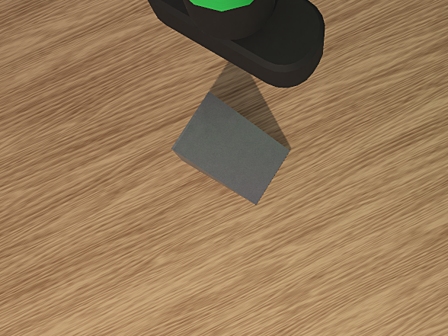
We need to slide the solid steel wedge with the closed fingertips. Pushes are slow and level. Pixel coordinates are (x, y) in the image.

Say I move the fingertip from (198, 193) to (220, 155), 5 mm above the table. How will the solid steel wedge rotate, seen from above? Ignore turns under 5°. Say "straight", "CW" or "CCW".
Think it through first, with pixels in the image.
In the image, it goes mostly up.
The center of mass is at (223, 145).
The push's line passes through the center of mass.
Pushing up, through the center of mass, slides it with almost no turn.
Answer: straight
